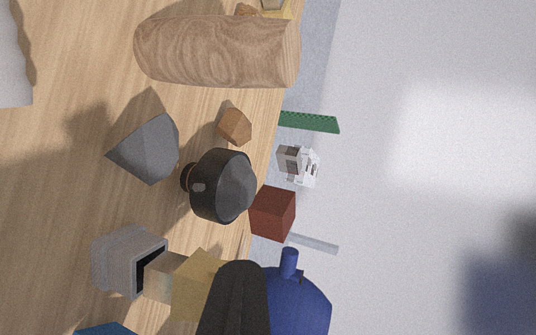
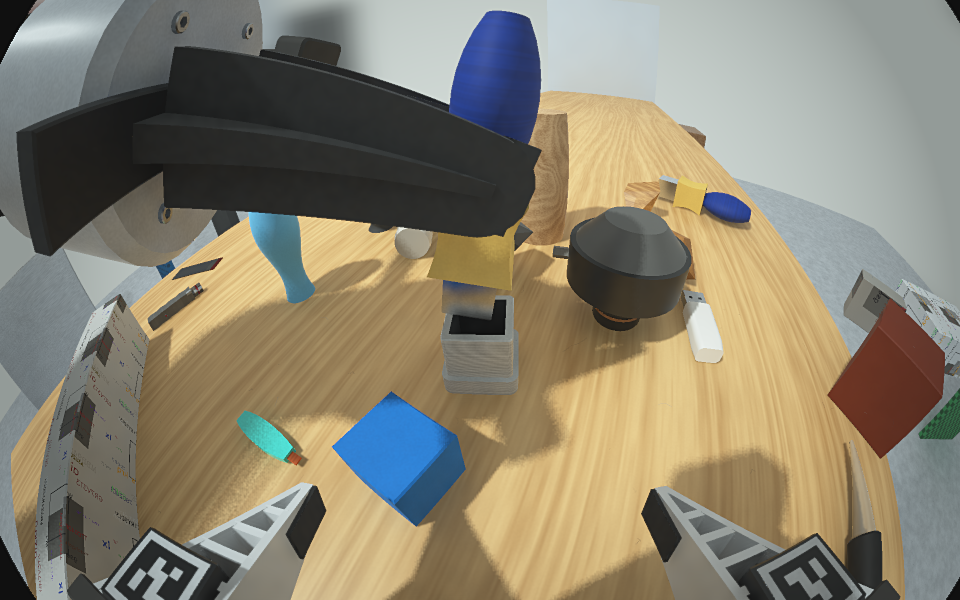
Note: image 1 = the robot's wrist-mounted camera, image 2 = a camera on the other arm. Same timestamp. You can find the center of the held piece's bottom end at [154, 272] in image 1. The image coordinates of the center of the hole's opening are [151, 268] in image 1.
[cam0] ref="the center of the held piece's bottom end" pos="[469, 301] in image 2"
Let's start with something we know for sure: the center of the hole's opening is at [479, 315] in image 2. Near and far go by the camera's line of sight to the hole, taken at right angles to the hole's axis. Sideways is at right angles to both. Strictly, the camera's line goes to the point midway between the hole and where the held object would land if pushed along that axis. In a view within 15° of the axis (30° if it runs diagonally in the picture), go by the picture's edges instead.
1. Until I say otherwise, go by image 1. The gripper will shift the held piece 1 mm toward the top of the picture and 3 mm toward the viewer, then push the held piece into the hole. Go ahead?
No. That move goes the wrong way. Swing the held piece's back end 6 deg toward the bottom of the picture and 8 deg toward the viewer, pivoting on its tip. Move the held piece 1 mm toward the top of the picture and 3 mm away from the viewer. Then guide it straight in.
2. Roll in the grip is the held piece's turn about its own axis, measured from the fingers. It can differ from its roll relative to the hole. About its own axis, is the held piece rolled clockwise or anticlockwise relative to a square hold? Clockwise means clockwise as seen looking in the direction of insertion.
clockwise
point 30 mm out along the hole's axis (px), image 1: [198, 289]
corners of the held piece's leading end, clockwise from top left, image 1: [144, 266], [164, 250], [162, 276], [142, 295]
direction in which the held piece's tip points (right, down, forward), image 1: [-0.96, -0.19, 0.19]
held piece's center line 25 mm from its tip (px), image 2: [477, 237]
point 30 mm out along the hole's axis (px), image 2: [472, 238]
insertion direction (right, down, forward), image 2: [0.04, 0.78, 0.62]
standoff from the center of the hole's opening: 5 mm
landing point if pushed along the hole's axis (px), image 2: [470, 312]
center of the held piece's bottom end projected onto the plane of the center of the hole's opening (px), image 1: [146, 268]
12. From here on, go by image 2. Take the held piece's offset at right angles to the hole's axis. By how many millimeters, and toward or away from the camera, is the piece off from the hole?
2 mm away from the camera.
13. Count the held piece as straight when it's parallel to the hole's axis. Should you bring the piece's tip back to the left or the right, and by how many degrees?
The right, 9°
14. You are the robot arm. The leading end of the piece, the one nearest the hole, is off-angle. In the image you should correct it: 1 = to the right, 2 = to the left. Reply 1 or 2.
1
